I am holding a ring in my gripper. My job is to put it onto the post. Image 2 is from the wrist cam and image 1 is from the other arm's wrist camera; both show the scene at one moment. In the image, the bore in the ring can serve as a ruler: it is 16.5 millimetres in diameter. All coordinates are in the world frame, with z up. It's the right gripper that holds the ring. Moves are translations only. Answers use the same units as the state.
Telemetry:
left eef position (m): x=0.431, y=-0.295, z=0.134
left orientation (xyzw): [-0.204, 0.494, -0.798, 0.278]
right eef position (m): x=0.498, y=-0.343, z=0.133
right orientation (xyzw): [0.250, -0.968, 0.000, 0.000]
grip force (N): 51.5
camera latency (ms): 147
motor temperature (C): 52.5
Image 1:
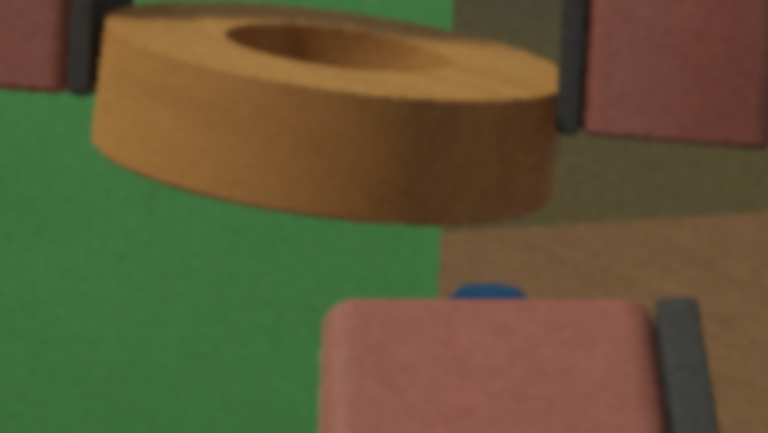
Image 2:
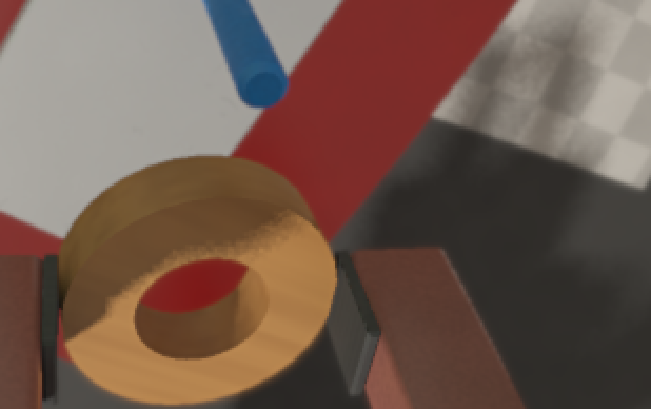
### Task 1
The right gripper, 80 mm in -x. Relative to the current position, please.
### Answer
x=-0.080, y=0.000, z=0.000
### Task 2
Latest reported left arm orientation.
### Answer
[-0.204, 0.494, -0.798, 0.278]
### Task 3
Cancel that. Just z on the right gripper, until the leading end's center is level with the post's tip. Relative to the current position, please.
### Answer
x=0.000, y=0.000, z=-0.012
